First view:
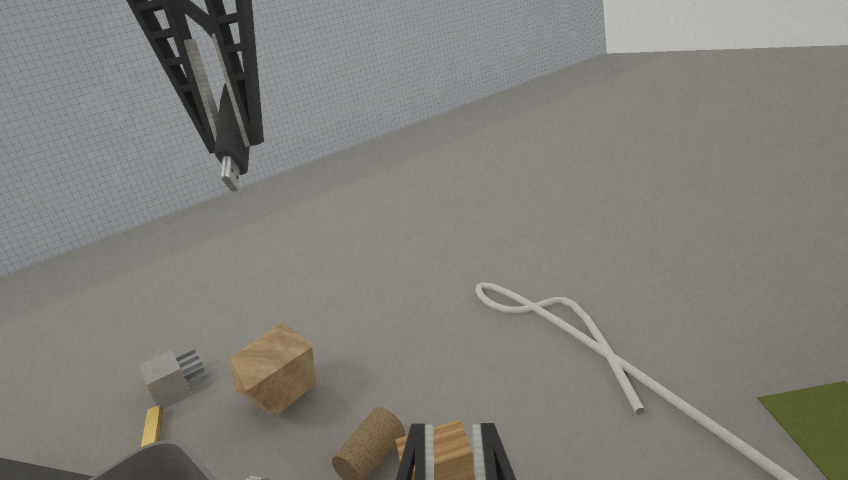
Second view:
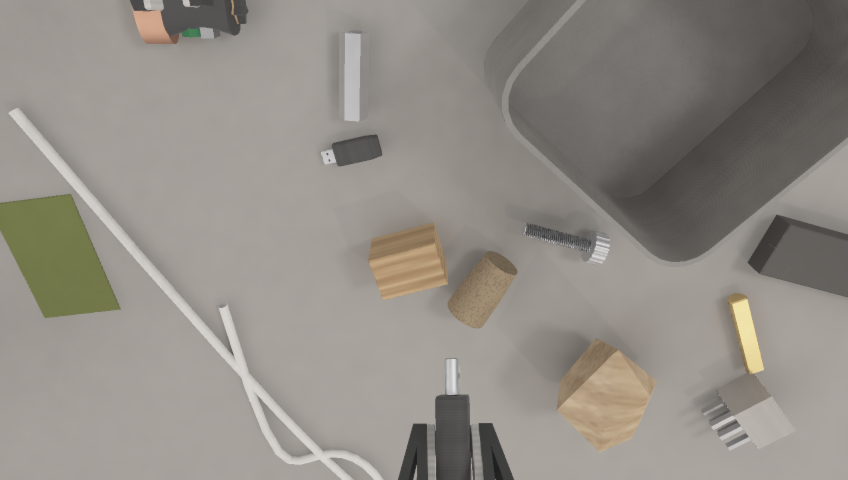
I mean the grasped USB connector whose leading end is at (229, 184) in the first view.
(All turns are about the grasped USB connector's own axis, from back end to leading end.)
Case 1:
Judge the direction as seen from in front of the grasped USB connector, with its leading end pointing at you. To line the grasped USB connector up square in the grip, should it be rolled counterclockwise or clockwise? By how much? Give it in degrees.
counterclockwise, 7 degrees
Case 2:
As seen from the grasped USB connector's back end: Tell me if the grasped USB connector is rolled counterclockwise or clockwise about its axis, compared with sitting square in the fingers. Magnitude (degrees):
counterclockwise, 7 degrees
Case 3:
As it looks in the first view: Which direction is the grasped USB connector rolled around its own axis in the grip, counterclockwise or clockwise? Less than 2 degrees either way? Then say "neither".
clockwise
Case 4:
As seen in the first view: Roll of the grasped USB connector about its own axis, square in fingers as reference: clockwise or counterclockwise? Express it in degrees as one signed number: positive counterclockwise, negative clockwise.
-7
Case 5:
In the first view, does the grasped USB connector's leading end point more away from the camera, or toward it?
toward
